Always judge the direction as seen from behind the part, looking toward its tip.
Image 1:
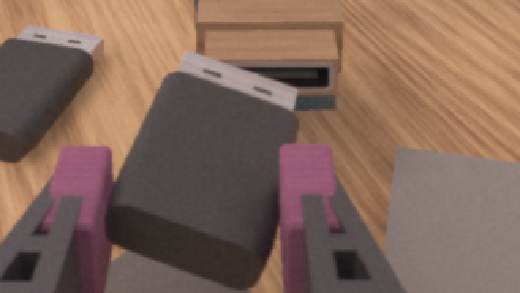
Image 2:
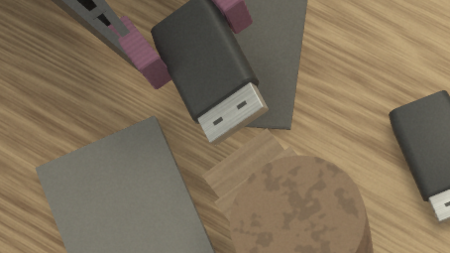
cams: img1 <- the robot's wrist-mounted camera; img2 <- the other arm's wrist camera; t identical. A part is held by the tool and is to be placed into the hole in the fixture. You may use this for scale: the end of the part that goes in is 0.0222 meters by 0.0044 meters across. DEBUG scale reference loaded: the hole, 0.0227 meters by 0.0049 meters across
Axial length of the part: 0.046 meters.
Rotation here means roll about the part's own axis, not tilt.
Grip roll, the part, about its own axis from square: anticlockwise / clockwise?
Clockwise
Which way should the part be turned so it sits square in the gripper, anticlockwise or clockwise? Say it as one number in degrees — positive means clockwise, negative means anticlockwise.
-16
